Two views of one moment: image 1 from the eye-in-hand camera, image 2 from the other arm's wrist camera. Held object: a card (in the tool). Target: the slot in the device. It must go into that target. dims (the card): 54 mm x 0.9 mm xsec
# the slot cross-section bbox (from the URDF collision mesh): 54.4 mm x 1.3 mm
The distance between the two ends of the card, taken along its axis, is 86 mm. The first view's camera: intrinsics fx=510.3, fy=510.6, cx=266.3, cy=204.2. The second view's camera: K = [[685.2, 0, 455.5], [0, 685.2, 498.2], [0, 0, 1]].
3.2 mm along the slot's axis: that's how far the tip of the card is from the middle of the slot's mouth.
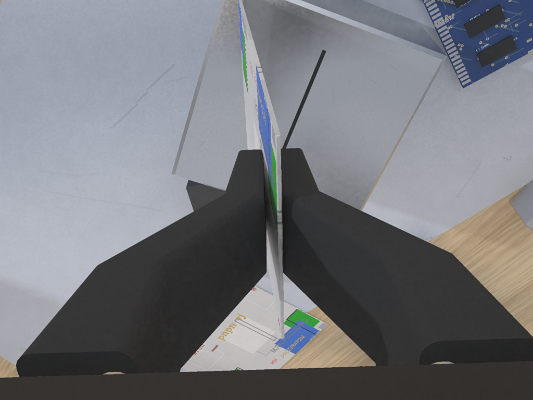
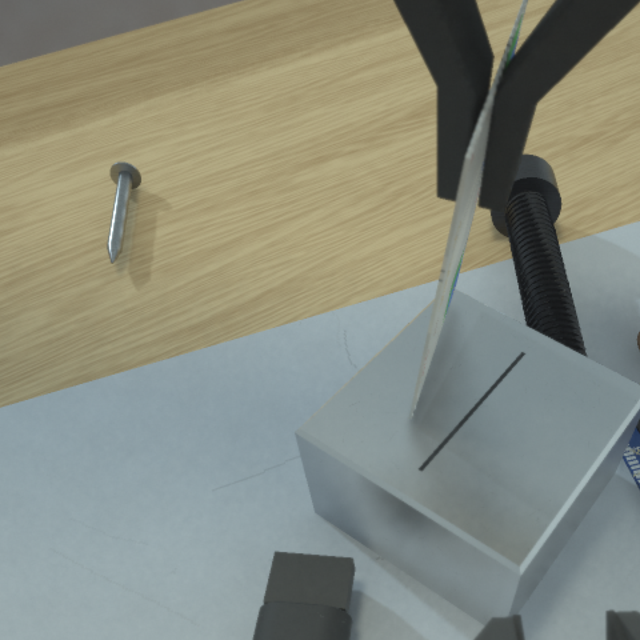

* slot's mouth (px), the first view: (294, 122)
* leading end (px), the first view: (244, 80)
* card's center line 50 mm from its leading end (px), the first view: (260, 159)
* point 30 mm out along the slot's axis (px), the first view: (296, 162)
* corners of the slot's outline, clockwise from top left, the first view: (321, 52), (325, 53), (271, 182), (268, 181)
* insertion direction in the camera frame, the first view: [0.03, -0.55, 0.84]
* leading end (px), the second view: (434, 347)
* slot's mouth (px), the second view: (475, 408)
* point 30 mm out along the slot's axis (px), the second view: (483, 333)
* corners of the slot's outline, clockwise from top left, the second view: (520, 353), (524, 355), (424, 469), (420, 466)
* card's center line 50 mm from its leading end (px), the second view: (465, 217)
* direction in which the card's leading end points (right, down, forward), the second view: [-0.18, 0.42, 0.89]
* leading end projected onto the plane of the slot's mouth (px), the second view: (433, 354)
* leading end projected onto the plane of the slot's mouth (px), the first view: (245, 77)

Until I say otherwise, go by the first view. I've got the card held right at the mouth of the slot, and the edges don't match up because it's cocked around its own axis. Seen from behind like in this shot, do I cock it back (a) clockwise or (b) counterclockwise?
a

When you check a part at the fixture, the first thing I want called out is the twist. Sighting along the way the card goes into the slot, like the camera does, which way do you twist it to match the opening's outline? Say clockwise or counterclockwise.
clockwise

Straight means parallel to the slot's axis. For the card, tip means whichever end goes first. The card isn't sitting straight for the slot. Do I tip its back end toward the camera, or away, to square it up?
Toward

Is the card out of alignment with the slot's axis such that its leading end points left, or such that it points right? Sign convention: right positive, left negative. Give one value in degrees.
-9

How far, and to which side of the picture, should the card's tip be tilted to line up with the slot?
9° to the right

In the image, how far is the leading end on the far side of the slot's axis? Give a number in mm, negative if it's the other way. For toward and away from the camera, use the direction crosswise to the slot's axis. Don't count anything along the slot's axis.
-15.3

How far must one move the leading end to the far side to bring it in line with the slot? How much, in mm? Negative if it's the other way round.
+15.3

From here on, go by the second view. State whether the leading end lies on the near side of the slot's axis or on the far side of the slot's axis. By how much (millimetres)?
far side, 19.6 mm

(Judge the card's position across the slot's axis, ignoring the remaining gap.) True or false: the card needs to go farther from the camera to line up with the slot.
False
